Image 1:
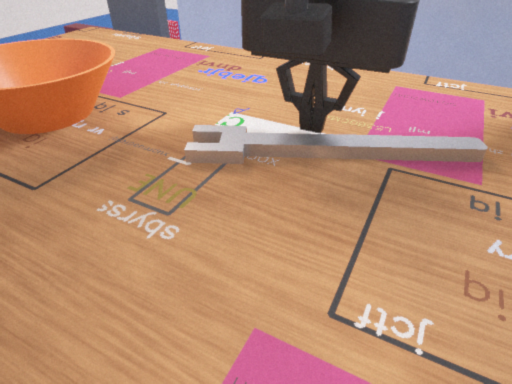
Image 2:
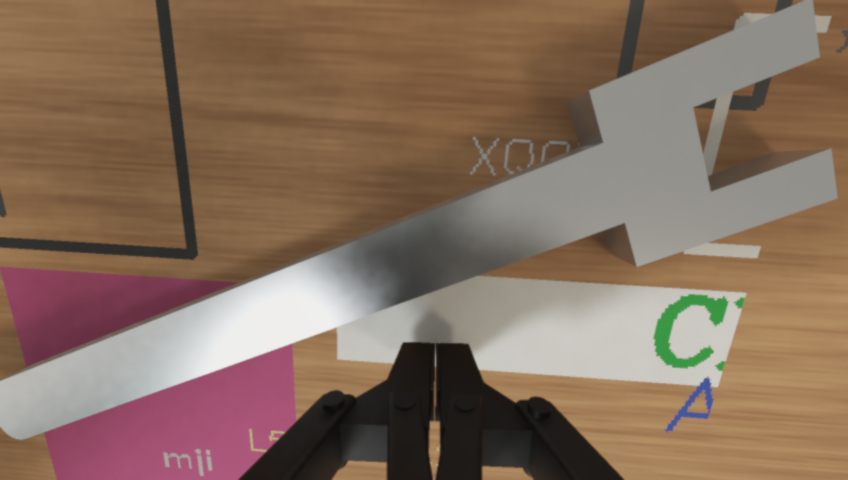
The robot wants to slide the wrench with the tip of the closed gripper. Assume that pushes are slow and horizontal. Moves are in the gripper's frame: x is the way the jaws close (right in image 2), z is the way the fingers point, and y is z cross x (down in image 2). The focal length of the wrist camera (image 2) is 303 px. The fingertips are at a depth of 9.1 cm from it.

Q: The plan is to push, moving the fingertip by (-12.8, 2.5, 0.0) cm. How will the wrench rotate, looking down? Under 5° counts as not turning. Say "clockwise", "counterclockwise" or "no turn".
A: no turn

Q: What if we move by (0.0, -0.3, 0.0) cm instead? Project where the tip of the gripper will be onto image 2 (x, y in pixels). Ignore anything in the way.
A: (435, 346)

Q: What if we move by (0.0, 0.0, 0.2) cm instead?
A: (435, 353)

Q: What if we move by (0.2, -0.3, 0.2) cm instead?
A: (442, 341)

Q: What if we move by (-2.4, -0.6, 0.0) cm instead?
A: (355, 337)
